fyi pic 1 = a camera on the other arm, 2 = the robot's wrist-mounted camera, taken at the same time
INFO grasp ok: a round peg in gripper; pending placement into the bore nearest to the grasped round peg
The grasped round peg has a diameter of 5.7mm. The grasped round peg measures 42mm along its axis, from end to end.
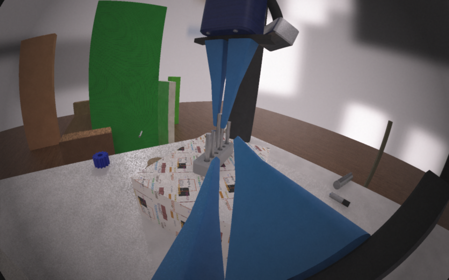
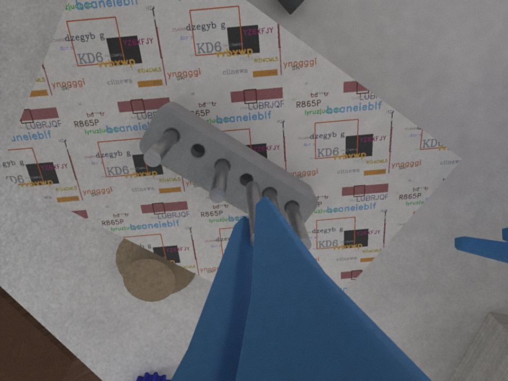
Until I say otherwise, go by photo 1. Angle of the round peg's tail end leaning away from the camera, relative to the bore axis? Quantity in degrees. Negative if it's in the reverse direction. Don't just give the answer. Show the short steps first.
If it were straight, the round peg would be seen about 66° from end-on
It's seen about 65° from end-on
Its tail end leans 66 - 65 = 1° towards the camera, so its leading end points away from the camera
Answer: -1
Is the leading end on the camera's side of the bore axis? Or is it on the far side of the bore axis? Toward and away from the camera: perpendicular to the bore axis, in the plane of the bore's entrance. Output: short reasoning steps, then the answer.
Photo 1: leading end at (217, 146), bore at (215, 152)
Photo 2: leading end at (252, 187), bore at (246, 180)
Let g be the gap along the axis, d the offset away from photo 1's camera, and s the offset to the right in photo 1
s ≈ 0.8 mm
In photo 1 it looks 7.6 mm out along the axis: 0.9 g + 0.44 d = 7.6
In photo 2 it looks 2.5 mm across the axis (right is positive): -0.98 d + 0.2 s = 2.5
Solving: g = 9.6 mm, d = -2.4 mm
Answer: camera's side
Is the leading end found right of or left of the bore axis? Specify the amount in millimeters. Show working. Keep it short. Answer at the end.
Leading end at (217, 146), bore at (215, 152)
Gap along the axis ≈ 9.6 mm
Pushed straight in, it lands at (216, 153)
Its miss has a component of 0.7 px right
Scale that way ≈ 0.79 px/mm
Offset = 0.7 / 0.79 = 0.9 mm
Answer: 0.9 mm right
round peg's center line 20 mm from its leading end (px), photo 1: (218, 131)
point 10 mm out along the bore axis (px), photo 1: (216, 145)
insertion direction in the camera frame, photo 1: [-0.11, 0.93, 0.36]
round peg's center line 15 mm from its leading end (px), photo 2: (254, 202)
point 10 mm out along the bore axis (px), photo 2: (246, 188)
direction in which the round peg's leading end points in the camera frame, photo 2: [-0.05, -0.39, 0.92]
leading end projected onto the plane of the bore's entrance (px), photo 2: (252, 179)
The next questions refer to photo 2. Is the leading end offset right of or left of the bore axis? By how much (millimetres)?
2.5 mm right
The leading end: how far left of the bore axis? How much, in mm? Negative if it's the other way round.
-2.5
